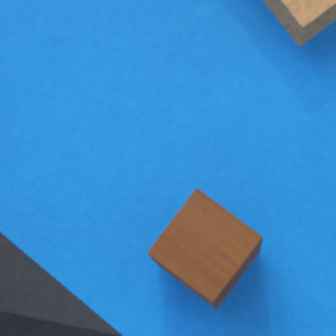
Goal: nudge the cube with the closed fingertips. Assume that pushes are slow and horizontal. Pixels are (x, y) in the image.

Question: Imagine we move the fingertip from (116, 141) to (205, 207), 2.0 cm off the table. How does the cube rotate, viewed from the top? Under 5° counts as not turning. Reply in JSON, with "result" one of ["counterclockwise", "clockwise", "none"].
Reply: {"result": "clockwise"}
